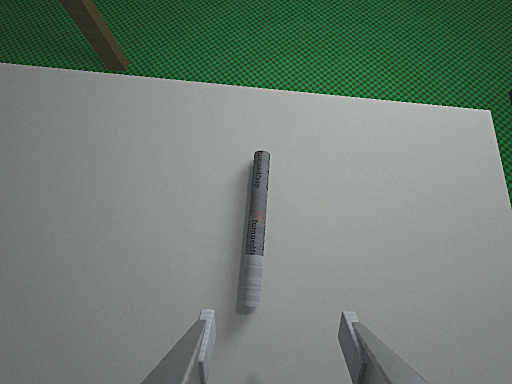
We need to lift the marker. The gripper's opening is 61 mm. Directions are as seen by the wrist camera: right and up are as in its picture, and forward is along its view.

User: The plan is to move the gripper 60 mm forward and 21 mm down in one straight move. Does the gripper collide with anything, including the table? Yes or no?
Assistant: No

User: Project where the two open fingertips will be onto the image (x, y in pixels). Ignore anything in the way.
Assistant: (229, 308) and (312, 309)

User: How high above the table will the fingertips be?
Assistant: 33 mm
